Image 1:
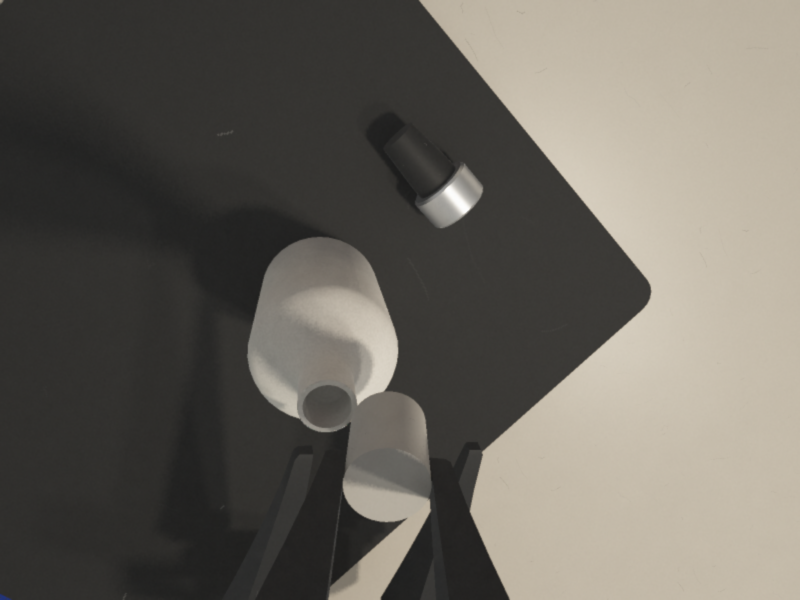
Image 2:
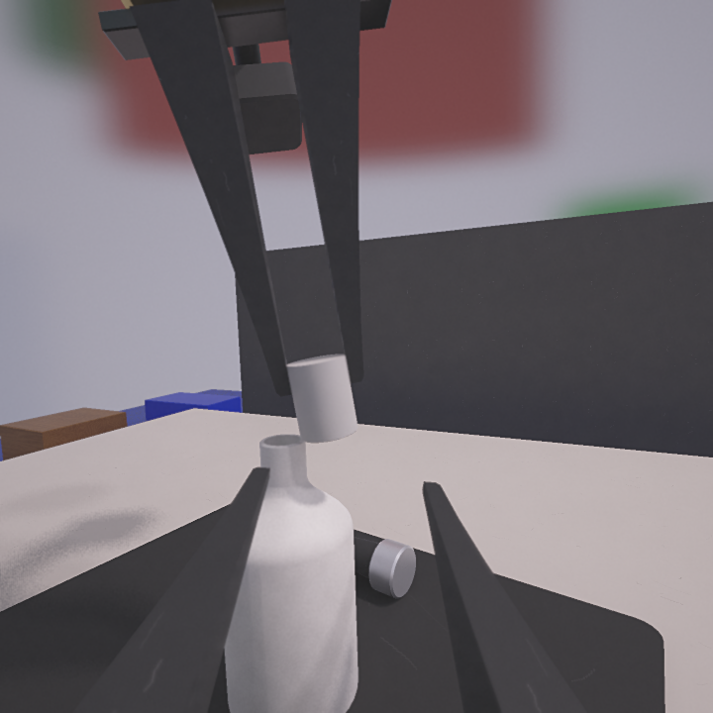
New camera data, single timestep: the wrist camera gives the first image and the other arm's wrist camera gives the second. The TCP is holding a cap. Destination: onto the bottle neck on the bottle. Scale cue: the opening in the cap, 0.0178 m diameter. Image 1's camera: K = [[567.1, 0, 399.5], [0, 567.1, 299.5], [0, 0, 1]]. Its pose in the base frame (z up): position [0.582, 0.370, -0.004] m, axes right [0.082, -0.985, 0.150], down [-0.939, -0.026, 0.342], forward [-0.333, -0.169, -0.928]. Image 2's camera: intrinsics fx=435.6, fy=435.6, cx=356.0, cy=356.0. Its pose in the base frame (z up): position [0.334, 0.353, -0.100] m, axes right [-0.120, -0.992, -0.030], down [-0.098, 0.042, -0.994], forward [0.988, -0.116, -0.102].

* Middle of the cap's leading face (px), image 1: (388, 423)
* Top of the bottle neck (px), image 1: (327, 406)
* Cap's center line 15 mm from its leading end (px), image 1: (387, 454)
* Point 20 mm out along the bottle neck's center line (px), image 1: (329, 447)
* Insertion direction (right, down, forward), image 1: [-0.15, -0.34, 0.93]
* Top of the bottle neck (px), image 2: (282, 440)
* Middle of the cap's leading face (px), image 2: (329, 433)
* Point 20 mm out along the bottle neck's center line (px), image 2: (280, 388)
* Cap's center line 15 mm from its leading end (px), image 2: (322, 394)
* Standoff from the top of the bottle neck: 3 mm
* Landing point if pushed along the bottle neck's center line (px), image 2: (329, 440)
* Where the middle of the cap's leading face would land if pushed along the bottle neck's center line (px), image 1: (387, 418)

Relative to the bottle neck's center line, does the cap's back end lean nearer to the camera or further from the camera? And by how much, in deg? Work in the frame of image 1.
Nearer, 1.5°

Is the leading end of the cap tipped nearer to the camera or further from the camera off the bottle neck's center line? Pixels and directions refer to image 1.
Further

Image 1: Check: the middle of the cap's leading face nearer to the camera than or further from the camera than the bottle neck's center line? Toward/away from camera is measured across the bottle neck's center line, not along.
Further

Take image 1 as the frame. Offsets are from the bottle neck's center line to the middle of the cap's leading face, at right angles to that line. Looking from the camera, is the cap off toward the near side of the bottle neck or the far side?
Far side

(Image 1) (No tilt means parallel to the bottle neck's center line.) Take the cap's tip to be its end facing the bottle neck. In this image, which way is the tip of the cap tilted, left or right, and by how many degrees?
Right, 7.9 degrees

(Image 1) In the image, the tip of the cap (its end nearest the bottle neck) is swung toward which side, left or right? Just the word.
right
